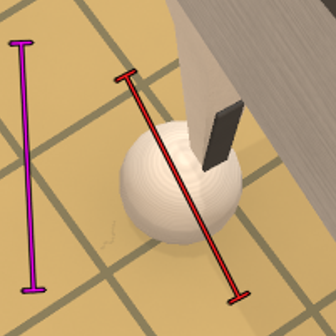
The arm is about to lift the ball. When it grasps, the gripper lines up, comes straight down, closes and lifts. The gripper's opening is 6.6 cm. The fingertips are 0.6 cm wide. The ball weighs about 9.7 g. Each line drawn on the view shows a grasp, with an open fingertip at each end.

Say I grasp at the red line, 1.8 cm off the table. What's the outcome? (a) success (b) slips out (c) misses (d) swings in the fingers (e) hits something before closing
a
